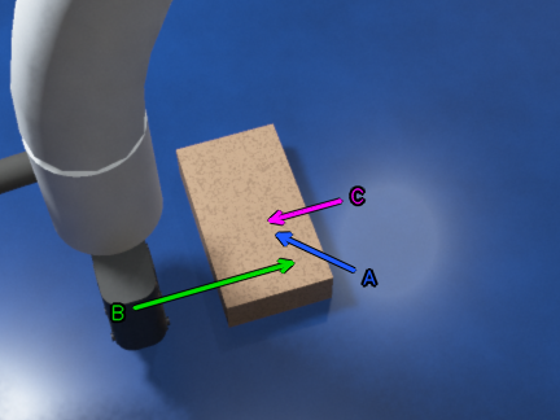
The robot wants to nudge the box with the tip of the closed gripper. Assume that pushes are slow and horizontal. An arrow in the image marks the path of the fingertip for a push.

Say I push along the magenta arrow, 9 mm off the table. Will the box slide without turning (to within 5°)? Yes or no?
Yes

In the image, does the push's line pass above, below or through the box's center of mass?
Through it

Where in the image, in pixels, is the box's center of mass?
[251, 221]

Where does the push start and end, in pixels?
From [340, 201] to [271, 220]
